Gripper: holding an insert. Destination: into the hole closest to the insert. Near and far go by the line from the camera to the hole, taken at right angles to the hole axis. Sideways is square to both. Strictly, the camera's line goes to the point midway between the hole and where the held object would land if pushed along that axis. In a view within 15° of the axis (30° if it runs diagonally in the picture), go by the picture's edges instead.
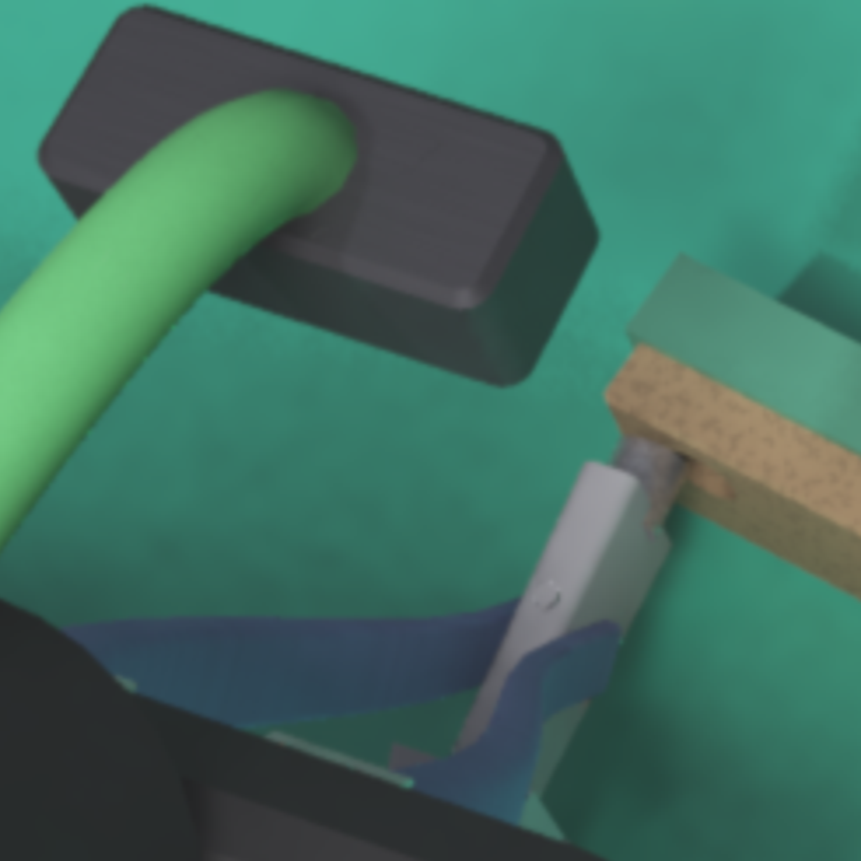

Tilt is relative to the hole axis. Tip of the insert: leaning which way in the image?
Left

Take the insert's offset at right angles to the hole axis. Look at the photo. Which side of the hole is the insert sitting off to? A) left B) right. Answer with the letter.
A

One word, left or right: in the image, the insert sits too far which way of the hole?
left

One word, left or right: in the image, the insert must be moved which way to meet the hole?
right
